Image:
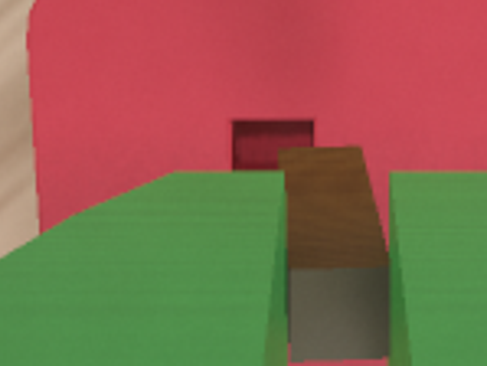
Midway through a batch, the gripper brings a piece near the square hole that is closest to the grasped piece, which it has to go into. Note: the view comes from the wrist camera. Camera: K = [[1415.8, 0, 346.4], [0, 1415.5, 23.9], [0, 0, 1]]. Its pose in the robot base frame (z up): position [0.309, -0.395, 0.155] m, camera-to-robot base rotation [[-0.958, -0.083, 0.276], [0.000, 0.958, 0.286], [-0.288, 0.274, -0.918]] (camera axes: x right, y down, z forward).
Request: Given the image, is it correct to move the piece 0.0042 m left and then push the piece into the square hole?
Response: No. Tilt the piece's tail end 3° left, pivoting on its tip. Then make that move, and slide it straight in.
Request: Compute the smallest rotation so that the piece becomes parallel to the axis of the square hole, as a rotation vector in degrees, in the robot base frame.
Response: [0, 3, 0]
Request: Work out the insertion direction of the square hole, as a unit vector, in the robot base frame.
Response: [0.32, 0.00, -0.95]
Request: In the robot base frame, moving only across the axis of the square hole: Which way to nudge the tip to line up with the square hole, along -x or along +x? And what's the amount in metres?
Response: +x, 0.0040 m
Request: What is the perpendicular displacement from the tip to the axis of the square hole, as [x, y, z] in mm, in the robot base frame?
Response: [4.0, 0.1, 1.4]
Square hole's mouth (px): (272, 159)
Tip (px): (319, 186)
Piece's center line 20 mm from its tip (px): (336, 289)
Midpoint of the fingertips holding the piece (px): (337, 264)
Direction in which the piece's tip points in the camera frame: [-0.08, -0.28, 0.96]
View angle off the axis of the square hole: 22°
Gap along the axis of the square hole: 0.0067 m
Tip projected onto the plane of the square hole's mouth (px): (318, 157)
